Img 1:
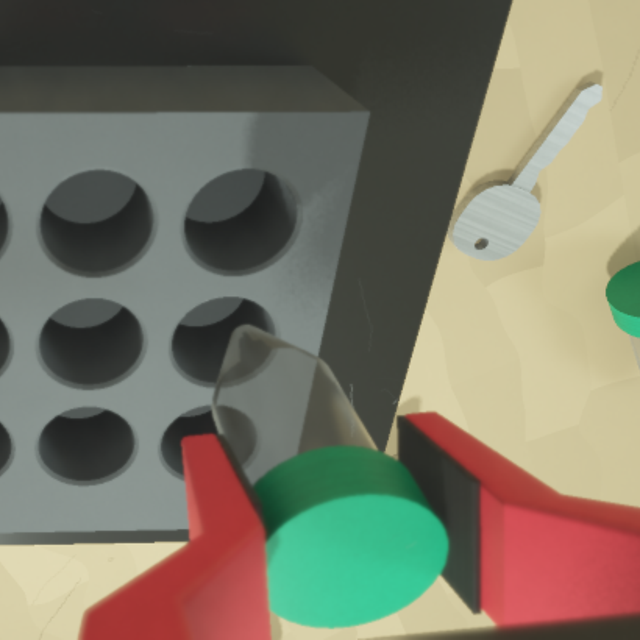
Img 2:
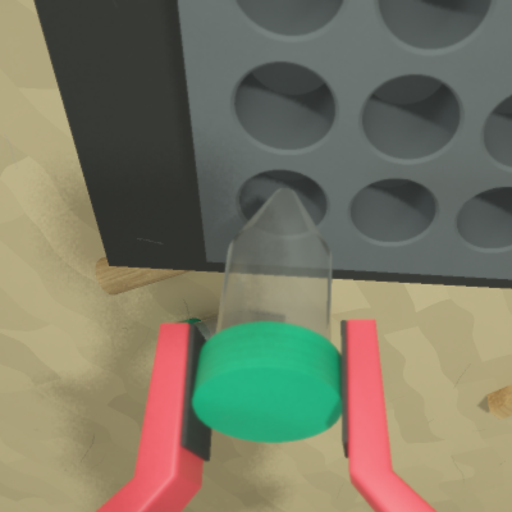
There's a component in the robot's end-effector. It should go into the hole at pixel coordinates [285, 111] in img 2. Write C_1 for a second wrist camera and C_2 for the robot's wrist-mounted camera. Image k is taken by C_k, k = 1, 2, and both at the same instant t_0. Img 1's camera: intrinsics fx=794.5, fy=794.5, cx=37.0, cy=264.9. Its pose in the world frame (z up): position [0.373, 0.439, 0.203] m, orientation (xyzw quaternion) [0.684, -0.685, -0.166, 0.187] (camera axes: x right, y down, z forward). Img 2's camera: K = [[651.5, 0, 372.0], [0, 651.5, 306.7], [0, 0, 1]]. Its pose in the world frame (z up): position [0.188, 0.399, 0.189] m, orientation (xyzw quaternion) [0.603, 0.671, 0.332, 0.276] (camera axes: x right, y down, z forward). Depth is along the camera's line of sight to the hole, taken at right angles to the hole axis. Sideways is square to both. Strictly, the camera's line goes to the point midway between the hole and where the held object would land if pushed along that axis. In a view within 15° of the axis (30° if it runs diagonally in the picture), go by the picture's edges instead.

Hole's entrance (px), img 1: x=224, y=343
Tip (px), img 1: x=244, y=336
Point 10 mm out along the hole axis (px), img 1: x=235, y=371
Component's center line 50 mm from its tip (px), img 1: x=339, y=541
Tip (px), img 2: x=285, y=197
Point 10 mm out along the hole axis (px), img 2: x=282, y=138
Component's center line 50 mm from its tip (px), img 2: x=270, y=388
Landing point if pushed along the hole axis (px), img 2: x=288, y=154
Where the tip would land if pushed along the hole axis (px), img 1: x=226, y=295
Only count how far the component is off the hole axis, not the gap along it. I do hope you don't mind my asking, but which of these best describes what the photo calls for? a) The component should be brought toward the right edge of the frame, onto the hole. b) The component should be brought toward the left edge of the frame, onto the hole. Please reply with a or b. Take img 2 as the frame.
b
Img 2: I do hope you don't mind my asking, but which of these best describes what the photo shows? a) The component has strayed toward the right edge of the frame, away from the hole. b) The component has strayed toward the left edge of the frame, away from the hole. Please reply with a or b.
a
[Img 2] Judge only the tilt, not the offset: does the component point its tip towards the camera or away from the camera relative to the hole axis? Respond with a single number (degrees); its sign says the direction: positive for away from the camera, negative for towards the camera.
0
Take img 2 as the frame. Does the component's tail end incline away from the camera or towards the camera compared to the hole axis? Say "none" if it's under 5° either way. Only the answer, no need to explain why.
none
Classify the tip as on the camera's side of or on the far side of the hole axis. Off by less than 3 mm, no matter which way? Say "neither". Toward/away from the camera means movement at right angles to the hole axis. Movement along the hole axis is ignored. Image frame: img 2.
Far side
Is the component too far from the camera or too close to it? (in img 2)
Too far from the camera, by 12 mm.
